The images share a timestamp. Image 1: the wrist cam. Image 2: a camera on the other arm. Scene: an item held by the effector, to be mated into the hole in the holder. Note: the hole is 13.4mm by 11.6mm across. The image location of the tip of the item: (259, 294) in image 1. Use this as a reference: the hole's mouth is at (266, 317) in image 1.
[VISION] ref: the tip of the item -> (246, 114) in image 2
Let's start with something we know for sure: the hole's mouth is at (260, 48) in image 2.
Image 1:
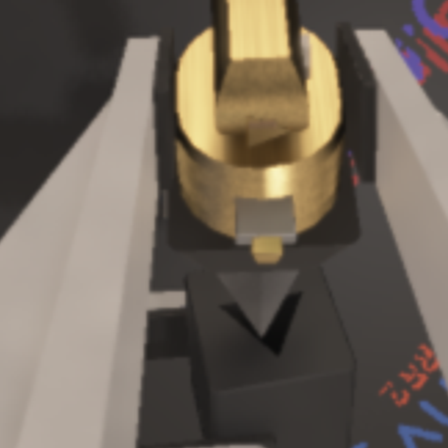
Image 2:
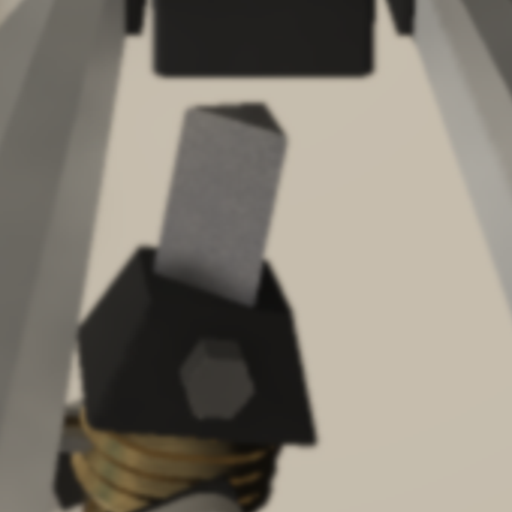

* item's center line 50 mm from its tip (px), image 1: (257, 70)
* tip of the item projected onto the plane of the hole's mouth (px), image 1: (259, 327)
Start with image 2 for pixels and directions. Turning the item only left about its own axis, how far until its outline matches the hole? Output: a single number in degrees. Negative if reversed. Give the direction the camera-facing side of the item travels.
10
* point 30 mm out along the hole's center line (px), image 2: (258, 288)
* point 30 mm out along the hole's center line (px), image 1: (266, 172)
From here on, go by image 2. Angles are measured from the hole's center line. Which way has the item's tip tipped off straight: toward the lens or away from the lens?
Away from the lens, by 3°.
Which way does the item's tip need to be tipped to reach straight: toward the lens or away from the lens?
Toward the lens, by 3°.
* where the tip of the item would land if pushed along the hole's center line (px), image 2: (246, 52)
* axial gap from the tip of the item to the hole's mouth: 7.4 mm
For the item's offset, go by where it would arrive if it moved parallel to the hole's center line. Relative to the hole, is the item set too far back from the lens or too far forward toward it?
Too far forward toward the lens, 1.6 mm.
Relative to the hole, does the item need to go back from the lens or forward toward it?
Back from the lens, 1.6 mm.
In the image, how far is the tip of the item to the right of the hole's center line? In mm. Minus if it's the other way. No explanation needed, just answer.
-1.5
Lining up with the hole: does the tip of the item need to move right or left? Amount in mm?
right, 1.5 mm
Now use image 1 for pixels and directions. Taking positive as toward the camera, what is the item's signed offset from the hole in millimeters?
+1.9 mm
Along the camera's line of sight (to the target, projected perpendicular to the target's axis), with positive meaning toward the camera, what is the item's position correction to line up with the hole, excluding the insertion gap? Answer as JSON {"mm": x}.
{"mm": -1.9}
